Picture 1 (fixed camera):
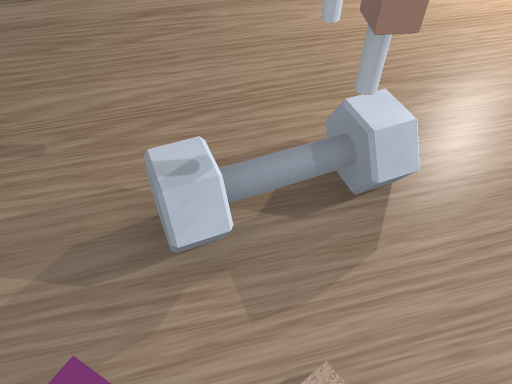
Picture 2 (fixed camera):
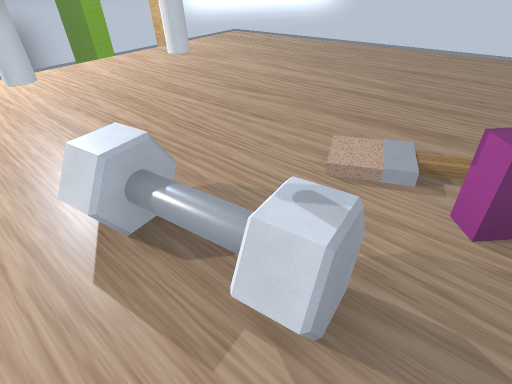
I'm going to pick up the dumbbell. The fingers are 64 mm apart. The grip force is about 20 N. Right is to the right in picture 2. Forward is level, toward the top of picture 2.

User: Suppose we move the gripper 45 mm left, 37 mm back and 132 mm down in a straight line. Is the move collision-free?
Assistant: No
